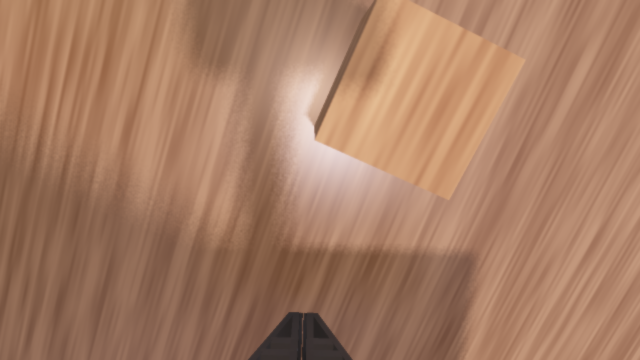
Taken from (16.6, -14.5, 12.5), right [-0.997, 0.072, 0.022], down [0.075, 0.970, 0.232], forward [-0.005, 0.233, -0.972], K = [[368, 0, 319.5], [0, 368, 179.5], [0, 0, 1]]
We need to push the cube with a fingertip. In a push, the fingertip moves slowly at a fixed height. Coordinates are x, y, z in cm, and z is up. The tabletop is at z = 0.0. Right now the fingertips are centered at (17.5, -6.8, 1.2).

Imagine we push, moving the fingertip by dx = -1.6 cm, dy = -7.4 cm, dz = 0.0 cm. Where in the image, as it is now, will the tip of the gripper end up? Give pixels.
(336, 101)

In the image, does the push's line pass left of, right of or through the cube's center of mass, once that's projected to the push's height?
Left of it

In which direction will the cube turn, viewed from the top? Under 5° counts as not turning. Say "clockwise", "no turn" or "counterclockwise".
clockwise
